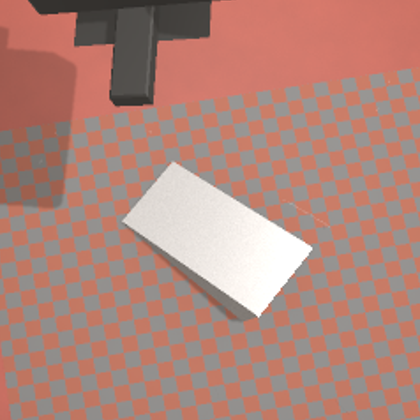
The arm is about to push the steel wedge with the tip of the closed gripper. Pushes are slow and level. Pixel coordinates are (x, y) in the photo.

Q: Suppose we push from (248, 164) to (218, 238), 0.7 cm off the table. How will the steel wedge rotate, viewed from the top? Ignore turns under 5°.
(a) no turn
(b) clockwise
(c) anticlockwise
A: c
